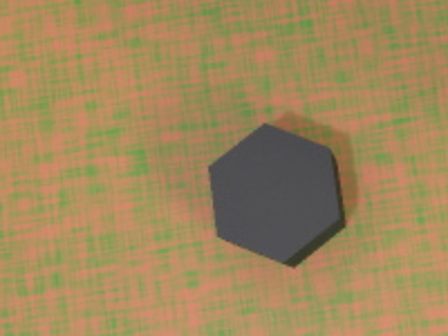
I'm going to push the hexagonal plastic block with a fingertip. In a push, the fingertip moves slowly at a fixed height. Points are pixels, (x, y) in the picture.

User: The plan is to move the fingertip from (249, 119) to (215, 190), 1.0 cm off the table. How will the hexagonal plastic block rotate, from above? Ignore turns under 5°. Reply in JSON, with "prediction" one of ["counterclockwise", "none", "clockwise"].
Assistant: {"prediction": "counterclockwise"}
